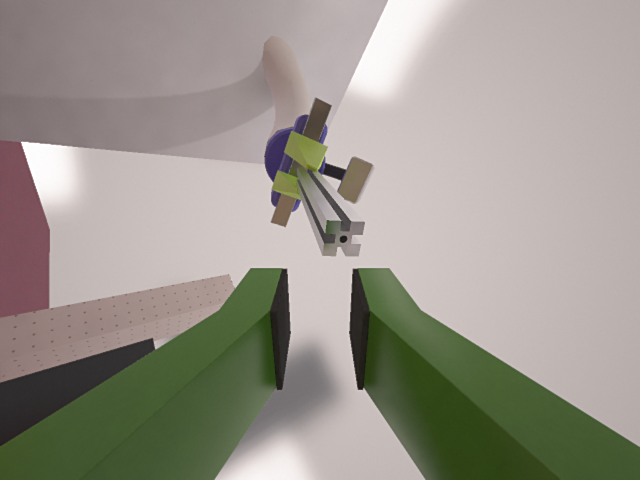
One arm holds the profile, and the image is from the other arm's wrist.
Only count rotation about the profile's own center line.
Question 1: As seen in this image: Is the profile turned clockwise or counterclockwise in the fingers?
counterclockwise
